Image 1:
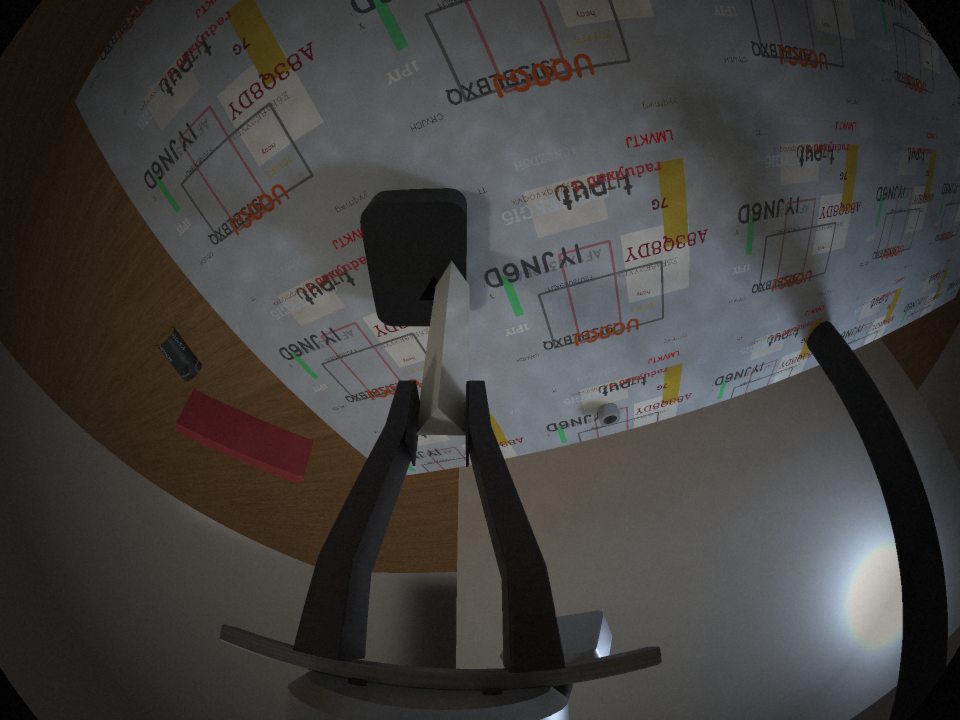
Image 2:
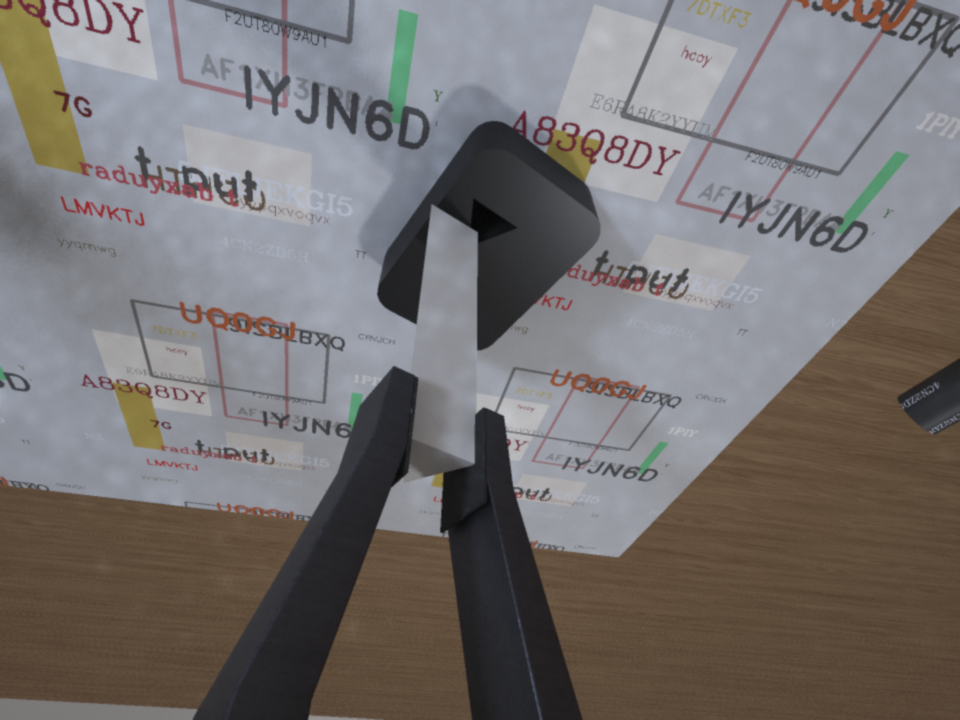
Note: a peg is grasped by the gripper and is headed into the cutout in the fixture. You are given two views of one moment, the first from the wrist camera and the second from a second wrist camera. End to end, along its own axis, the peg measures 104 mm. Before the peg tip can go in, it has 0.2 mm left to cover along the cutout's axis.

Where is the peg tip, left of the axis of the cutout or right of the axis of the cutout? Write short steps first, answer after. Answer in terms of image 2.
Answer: Tip at x=446, y=229, cutout at x=486, y=225
Gap along the axis ≈ 0.2 mm
Pushed straight in, it lands at x=446, y=229
Its miss has a component of 39.8 px left
Scale that way ≈ 2.65 px/mm
Offset = 39.8 / 2.65 = 15.0 mm
Answer: left
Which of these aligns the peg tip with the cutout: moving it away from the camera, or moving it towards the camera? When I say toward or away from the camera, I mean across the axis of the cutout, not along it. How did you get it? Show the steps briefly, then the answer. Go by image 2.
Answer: Image 2: tip at x=446, y=229, cutout at x=486, y=225
Image 1: tip at x=452, y=277, cutout at x=434, y=292
Let g be the gap along the axis, d the offset away from image 2's camera, and s the offset to the right in image 2
s ≈ -15.0 mm
In image 2 it looks 1.5 mm out along the axis: 0.51 g + 0.86 d + 0.06 s = 1.5
In image 1 it looks -10.0 mm out along the axis: 0.57 g - 0.6 d + 0.57 s = -10.0
Solving: g = 0.2 mm, d = 2.6 mm
Answer: towards
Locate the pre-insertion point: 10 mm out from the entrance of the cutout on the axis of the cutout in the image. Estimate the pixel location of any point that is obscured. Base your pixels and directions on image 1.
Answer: x=433, y=301
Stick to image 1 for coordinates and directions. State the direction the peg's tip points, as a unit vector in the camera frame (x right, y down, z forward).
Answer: [0.00, -0.71, 0.70]
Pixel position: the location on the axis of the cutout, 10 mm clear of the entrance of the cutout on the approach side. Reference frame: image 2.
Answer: x=486, y=239
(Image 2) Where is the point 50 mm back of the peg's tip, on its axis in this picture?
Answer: x=439, y=316
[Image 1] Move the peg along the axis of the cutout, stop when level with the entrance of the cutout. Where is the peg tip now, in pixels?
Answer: x=452, y=277
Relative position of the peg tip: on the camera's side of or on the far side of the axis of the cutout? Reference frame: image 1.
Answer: camera's side
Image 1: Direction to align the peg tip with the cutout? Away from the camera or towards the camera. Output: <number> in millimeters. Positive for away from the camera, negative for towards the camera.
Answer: +11.9
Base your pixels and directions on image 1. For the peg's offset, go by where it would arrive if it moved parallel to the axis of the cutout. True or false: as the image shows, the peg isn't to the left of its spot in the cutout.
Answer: True
